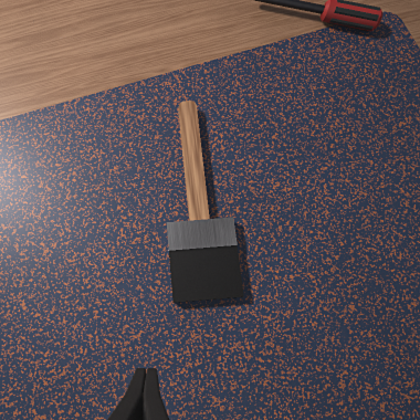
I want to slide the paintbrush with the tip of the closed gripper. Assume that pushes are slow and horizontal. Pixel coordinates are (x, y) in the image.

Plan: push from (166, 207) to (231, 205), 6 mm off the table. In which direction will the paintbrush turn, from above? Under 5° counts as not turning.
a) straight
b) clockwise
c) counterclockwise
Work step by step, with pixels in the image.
In the image, it goes mostly right.
The center of mass is at (199, 221).
The push's line passes above the center of mass.
Pushing right, above the center of mass, turns it clockwise.
Answer: b
